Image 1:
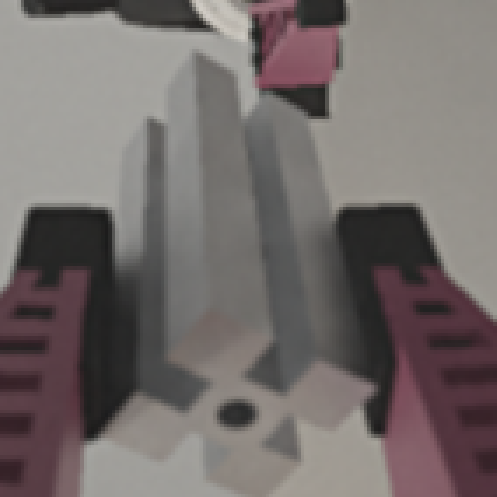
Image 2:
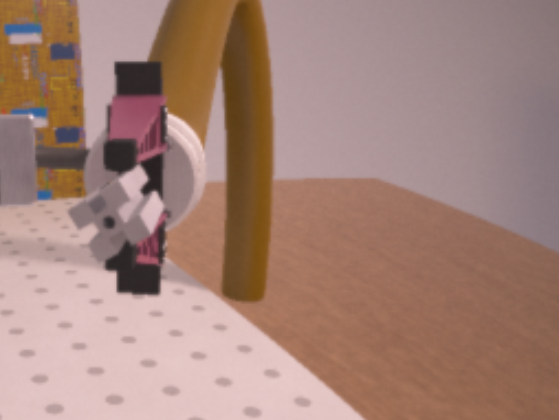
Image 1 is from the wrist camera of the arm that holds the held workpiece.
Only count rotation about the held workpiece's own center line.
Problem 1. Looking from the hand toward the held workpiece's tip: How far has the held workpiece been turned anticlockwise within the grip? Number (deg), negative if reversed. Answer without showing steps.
-32

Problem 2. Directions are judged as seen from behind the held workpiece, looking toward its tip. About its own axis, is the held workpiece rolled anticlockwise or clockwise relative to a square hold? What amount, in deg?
32 deg clockwise

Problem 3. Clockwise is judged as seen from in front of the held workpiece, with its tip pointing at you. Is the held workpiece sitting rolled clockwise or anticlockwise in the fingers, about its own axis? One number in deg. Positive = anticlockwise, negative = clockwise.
32
